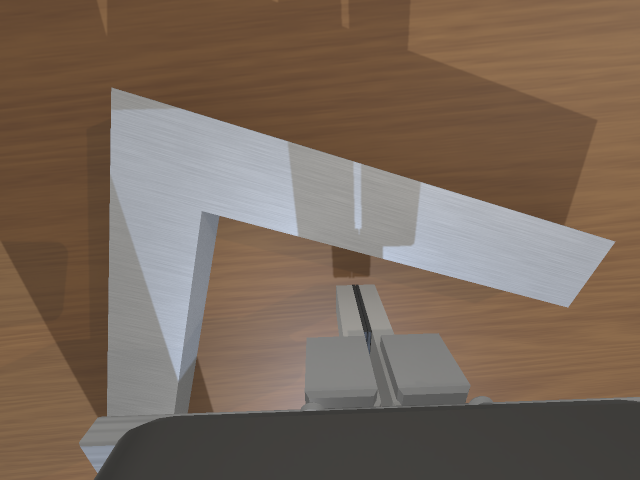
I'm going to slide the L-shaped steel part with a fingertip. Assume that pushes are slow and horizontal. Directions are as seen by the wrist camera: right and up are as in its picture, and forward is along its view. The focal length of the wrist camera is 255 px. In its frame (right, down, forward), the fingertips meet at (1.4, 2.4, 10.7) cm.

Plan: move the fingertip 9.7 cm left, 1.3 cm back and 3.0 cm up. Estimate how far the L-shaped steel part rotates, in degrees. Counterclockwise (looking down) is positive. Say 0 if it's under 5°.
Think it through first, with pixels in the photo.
The push goes from (354, 296) to (94, 224).
In the photo, it goes mostly left.
The center of mass is at (264, 278). Projected to the push's height, it's at (266, 273).
The push's line passes through the center of mass.
Pushing left, through the center of mass, slides it with almost no turn.
Answer: 0
